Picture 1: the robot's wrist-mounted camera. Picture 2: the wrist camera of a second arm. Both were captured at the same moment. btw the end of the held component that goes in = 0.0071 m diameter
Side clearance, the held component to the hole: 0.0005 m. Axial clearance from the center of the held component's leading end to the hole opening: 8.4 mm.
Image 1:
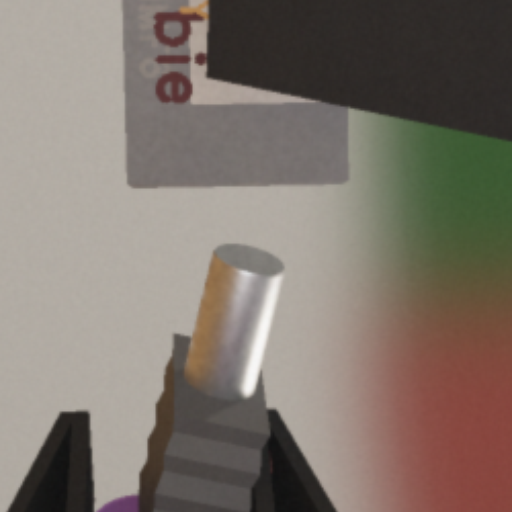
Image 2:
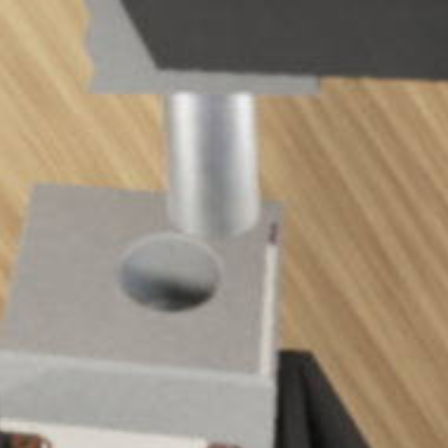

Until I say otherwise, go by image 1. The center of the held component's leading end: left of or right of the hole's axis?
Right
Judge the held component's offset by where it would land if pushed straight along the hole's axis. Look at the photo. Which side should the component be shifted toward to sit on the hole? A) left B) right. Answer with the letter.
A
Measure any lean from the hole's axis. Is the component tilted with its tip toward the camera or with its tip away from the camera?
It's tilted 4° with its tip toward the camera.
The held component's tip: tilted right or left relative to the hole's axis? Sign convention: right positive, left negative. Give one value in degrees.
14
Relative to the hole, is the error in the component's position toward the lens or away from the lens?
Toward the lens
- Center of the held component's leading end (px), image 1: (249, 258)
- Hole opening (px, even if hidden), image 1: (229, 163)
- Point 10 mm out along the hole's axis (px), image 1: (230, 263)
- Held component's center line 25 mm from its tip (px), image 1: (191, 492)
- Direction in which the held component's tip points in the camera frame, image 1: [0.21, -0.95, -0.21]
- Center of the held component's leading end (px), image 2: (214, 216)
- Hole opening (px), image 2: (169, 271)
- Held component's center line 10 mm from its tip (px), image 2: (208, 101)
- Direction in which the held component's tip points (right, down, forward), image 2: [0.09, 0.93, 0.35]
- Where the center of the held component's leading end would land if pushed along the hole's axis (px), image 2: (212, 290)
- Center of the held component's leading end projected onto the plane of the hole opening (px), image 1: (248, 172)
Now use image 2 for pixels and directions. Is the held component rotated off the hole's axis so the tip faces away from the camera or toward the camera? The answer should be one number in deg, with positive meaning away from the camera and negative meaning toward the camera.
-14
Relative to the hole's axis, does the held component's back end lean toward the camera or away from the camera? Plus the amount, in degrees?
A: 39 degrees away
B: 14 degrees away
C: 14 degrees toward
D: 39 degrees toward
B
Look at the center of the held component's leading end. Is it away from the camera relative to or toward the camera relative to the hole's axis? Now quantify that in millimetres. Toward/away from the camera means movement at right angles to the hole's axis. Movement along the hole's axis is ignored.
Toward, 1.9 mm
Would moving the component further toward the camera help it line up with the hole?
No
